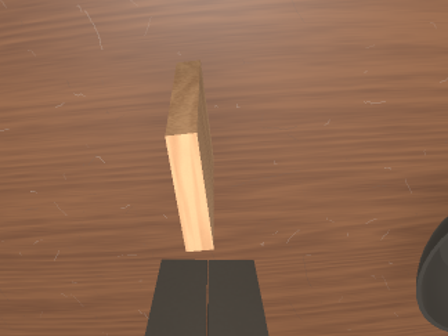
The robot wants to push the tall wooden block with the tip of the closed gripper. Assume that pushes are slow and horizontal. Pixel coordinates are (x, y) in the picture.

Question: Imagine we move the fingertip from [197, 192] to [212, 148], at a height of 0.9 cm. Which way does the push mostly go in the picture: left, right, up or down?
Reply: up

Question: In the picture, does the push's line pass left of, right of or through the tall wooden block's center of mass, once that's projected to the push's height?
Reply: Right of it

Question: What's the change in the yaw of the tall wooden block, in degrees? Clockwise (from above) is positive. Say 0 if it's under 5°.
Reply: -8
